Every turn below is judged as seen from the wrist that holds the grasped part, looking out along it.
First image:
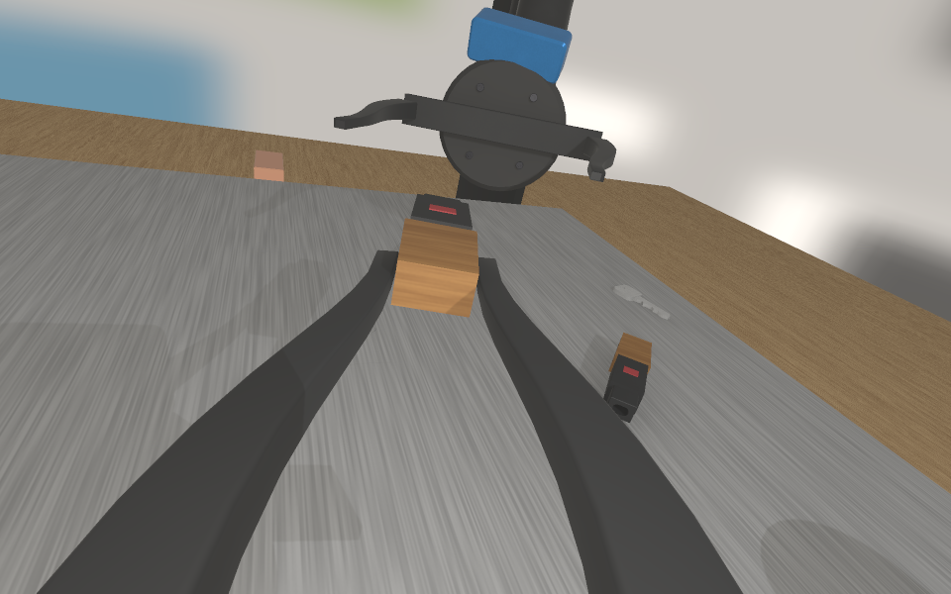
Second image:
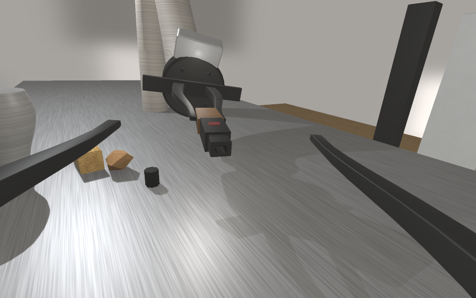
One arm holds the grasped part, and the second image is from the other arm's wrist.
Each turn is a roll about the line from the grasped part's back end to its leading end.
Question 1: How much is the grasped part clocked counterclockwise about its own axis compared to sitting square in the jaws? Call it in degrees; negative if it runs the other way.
-6
